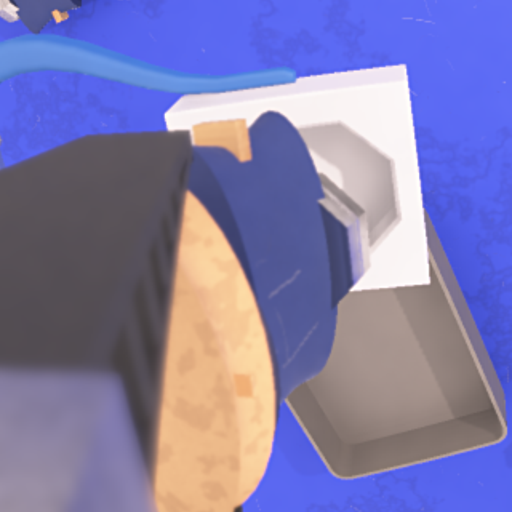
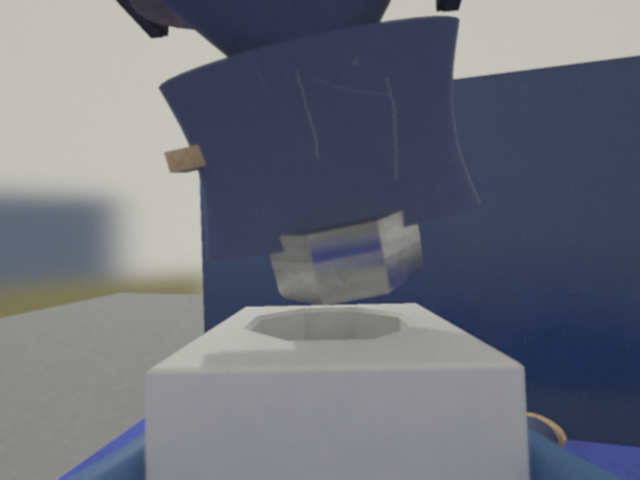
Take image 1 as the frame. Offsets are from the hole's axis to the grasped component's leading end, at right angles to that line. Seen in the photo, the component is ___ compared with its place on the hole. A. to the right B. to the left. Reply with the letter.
B

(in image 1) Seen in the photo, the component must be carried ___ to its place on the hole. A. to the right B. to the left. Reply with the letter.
A

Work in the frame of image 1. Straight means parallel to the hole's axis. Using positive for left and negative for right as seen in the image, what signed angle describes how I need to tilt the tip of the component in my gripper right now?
16°

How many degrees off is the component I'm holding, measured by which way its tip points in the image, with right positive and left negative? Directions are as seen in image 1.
16°

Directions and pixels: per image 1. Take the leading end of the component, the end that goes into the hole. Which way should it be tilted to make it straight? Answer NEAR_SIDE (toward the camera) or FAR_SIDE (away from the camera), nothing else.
NEAR_SIDE

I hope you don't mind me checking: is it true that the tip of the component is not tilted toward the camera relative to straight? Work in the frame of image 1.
Yes

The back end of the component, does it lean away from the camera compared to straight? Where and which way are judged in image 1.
No

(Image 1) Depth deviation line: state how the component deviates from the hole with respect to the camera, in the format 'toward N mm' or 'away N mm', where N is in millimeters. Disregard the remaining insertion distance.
away 5 mm

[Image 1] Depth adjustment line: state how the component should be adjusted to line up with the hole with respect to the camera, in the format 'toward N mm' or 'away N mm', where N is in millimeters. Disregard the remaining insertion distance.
toward 5 mm
